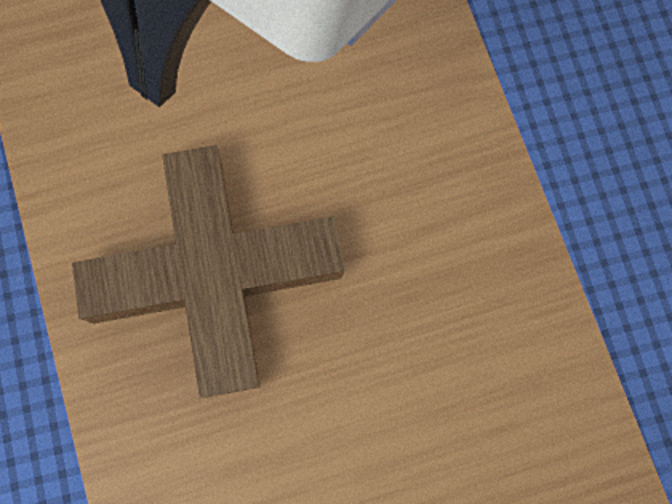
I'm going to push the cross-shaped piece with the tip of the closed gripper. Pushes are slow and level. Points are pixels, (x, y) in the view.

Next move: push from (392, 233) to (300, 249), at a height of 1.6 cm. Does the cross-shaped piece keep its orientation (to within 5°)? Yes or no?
Yes
